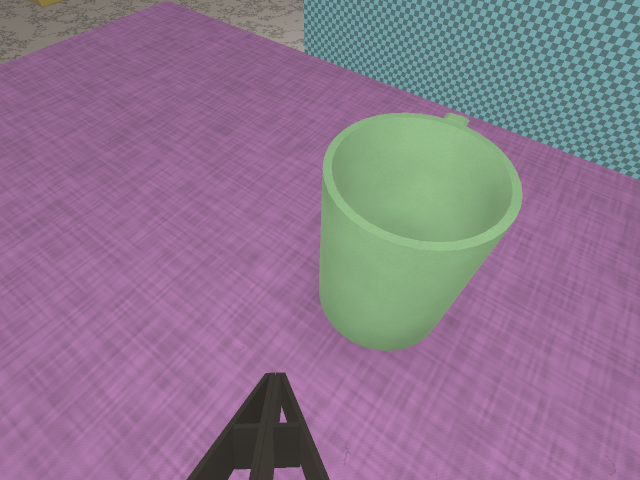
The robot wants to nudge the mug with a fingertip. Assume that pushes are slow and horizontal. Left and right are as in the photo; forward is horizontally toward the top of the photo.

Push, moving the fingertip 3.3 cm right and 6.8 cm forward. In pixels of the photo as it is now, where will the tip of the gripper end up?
(354, 239)

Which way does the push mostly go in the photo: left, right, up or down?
up

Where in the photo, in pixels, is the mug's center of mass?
(397, 242)

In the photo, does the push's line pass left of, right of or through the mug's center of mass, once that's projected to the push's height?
Left of it

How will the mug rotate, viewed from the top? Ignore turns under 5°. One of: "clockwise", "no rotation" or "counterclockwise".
clockwise

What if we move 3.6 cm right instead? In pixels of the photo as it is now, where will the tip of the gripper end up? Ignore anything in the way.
(375, 389)

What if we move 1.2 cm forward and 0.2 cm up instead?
(277, 353)

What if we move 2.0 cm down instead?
(280, 400)

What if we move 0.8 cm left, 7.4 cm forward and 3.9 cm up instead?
(260, 166)
